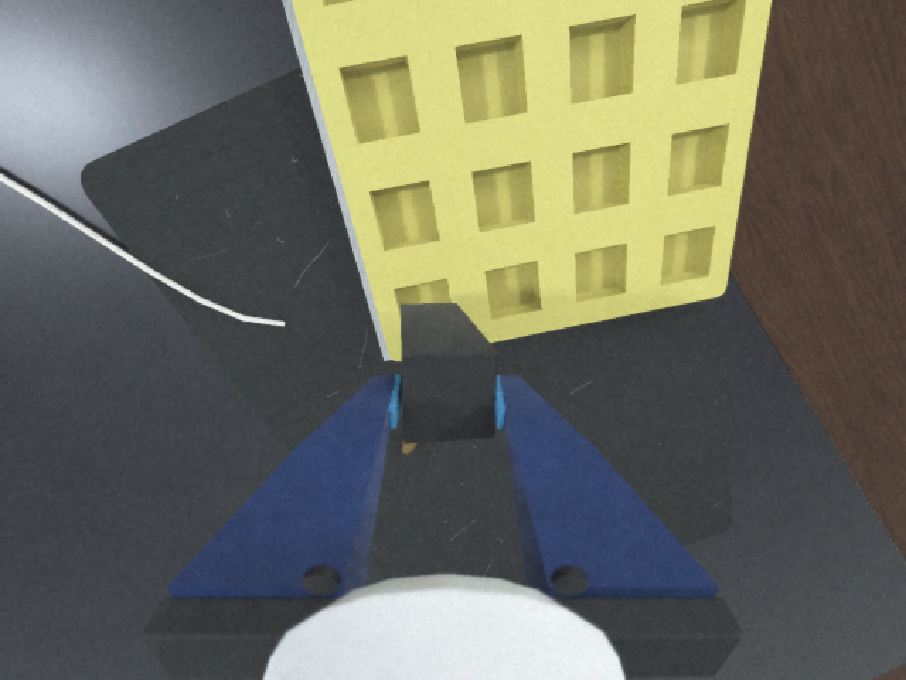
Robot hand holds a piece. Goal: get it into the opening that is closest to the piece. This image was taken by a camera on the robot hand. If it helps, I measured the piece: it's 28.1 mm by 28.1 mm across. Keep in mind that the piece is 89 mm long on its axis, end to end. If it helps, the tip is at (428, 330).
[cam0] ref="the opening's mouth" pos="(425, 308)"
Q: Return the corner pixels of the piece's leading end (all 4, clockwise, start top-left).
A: (401, 304), (455, 303), (455, 355), (402, 357)
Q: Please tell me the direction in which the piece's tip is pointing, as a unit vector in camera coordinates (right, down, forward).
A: [-0.13, -0.25, 0.96]
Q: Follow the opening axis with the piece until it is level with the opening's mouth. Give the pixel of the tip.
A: (425, 309)
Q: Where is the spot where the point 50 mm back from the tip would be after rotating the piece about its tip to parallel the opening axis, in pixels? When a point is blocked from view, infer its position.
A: (436, 383)
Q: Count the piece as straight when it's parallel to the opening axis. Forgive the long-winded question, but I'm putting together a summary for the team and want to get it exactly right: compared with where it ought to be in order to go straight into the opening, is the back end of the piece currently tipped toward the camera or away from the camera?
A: Toward
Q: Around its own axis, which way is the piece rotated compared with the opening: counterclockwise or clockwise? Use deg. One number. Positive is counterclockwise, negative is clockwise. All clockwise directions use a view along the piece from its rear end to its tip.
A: -11
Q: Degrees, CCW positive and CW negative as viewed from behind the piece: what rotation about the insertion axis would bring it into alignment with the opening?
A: 11°
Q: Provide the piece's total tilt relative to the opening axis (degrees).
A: 12 degrees
